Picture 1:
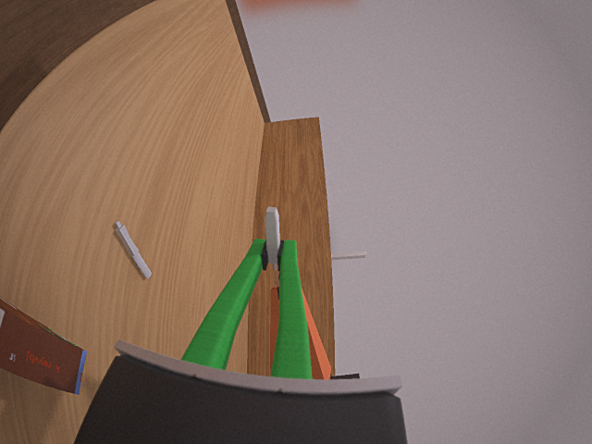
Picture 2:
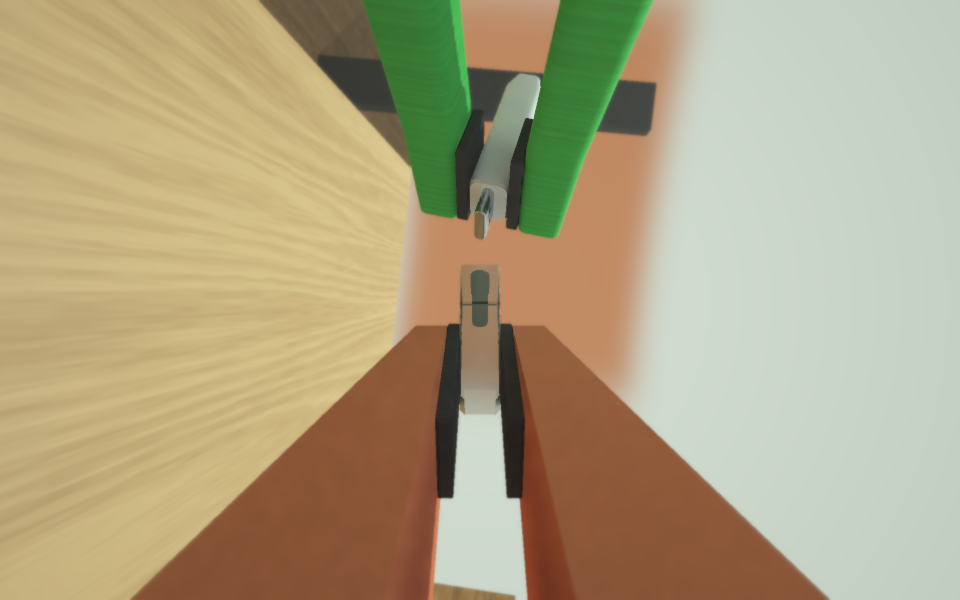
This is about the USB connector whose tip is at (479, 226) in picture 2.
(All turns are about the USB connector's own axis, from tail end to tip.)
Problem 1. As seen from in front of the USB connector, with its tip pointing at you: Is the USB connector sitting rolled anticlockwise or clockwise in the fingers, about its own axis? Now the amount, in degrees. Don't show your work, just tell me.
0.0°
